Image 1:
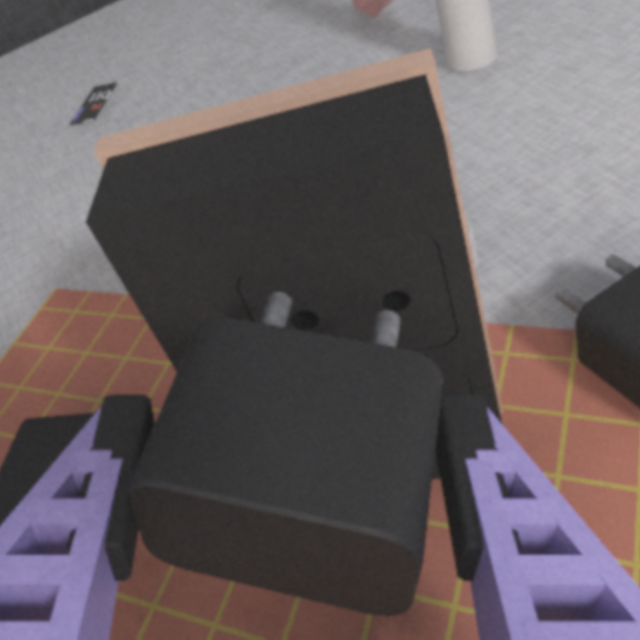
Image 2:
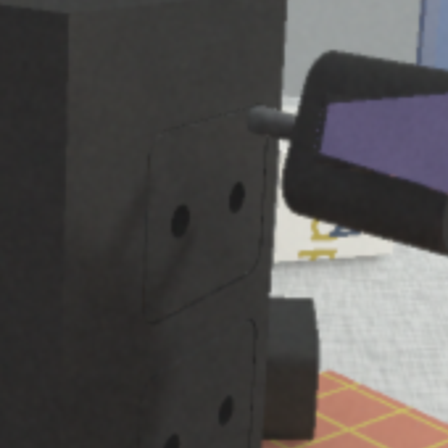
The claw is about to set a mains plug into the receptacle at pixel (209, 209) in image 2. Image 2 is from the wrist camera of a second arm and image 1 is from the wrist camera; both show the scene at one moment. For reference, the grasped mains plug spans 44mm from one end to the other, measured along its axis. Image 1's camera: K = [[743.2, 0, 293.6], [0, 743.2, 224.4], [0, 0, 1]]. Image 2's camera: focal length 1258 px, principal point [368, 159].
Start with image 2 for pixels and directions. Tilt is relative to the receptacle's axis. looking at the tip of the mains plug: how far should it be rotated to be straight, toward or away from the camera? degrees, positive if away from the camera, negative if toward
-13.6°
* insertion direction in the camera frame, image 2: [-0.92, -0.15, 0.37]
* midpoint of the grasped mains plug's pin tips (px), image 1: [333, 307]
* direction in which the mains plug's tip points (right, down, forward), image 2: [-0.79, -0.19, 0.58]
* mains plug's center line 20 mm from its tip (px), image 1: [309, 403]
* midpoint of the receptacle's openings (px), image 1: [350, 310]
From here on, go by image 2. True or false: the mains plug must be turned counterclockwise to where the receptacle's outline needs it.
True
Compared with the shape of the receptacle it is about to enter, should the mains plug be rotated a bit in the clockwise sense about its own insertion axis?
No
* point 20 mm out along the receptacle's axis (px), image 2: [314, 229]
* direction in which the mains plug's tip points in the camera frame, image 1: [0.23, -0.66, 0.71]
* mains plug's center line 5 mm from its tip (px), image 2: [313, 134]
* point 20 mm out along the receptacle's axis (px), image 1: [356, 389]
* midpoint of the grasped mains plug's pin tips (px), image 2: [290, 129]
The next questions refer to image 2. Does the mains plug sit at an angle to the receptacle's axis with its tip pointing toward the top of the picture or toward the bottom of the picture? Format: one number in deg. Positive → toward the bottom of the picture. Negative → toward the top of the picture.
-3.5
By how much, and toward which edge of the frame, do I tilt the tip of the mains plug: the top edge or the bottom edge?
3.5° toward the bottom edge
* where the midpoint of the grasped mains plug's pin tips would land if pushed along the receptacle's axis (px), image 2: [214, 117]
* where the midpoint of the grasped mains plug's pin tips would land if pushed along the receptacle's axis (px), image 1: [330, 253]
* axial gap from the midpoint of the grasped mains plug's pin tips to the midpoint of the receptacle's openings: 14.3 mm
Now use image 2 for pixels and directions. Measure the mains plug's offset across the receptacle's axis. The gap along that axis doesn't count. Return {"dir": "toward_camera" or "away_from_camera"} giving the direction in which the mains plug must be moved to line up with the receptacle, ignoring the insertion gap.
{"dir": "away_from_camera"}
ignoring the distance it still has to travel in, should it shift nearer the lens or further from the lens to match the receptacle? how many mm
further from the lens, 4.0 mm
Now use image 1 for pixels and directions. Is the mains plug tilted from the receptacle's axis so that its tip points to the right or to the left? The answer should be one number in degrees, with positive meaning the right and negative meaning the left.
+13.7
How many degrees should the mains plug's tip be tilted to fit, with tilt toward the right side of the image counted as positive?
-13.7°
